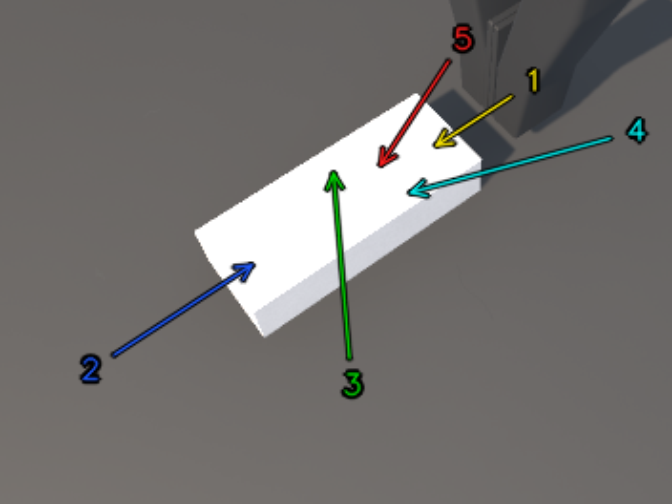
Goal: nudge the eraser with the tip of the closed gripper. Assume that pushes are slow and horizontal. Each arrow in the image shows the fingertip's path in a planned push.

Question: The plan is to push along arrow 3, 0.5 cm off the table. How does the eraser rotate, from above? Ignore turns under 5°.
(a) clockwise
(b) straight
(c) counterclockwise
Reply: a
